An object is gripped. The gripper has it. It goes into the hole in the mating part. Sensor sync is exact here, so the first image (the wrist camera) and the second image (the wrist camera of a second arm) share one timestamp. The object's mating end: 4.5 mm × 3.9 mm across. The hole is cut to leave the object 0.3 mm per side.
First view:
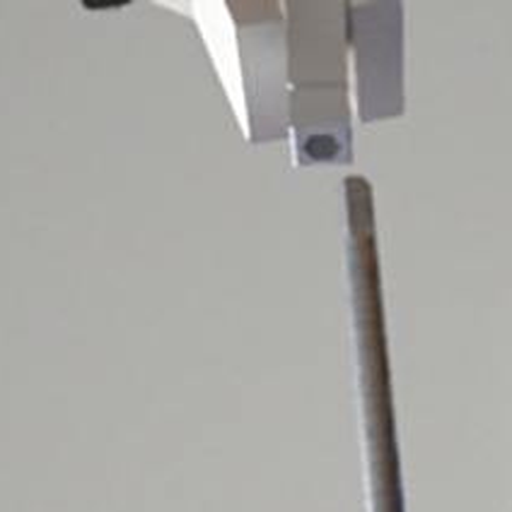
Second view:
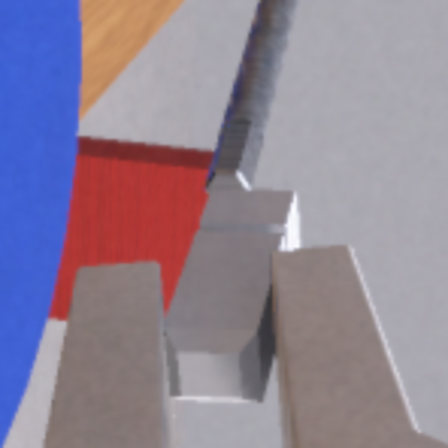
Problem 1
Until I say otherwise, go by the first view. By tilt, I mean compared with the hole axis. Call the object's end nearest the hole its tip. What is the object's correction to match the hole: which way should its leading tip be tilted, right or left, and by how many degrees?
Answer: Right, 2 degrees
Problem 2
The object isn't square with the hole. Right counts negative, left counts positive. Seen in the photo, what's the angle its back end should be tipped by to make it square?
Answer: 2°
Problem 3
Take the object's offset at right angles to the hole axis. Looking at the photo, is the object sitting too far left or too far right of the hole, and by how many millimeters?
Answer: Too far right, 3.8 mm
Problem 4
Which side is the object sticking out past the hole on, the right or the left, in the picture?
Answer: right
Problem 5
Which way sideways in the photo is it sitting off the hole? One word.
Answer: right
